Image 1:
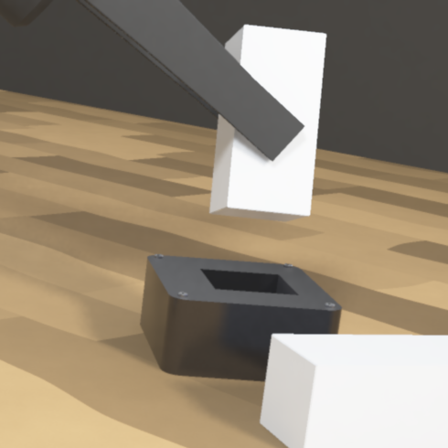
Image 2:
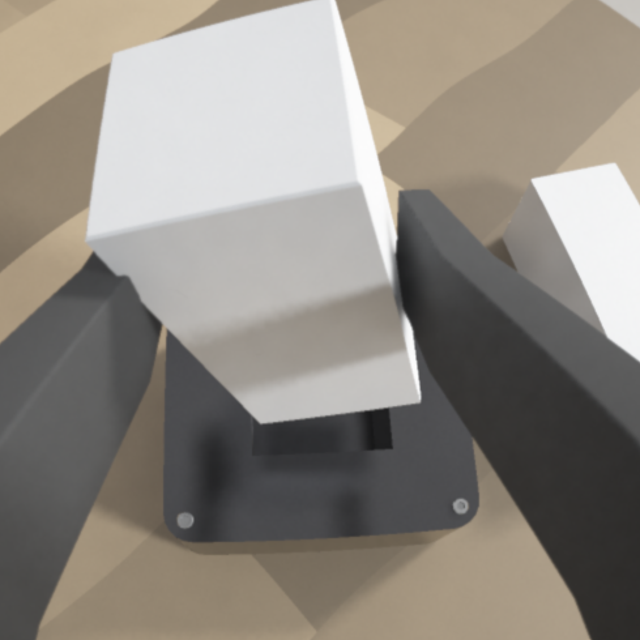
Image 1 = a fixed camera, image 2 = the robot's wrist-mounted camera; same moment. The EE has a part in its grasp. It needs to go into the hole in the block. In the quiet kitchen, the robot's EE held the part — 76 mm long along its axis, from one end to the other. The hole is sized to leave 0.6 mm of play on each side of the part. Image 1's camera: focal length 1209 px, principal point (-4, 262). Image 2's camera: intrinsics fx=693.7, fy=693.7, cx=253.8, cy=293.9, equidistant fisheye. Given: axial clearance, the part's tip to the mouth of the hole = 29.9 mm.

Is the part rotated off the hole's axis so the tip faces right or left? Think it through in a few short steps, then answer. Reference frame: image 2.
Tip at (334, 340)
50 mm back along its center line: (272, 215)
If it were straight, that would be at (359, 213)
The difference has a component of 86.1 px left
At about 6.34 px/mm, that's 86.1 / 6.34 = 13.6 mm
Its top leans asin(13.6 / 50) = 16° that way, so its tip points right
So: Right
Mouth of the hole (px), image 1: (247, 281)
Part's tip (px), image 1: (257, 214)
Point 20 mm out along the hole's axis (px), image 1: (253, 236)
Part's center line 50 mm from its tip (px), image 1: (268, 99)
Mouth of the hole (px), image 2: (318, 386)
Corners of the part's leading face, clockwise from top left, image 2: (257, 285), (401, 260), (421, 403), (261, 424)
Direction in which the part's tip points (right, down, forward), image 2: [0.30, 0.45, 0.84]
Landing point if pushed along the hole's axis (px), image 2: (324, 385)
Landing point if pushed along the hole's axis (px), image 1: (249, 282)
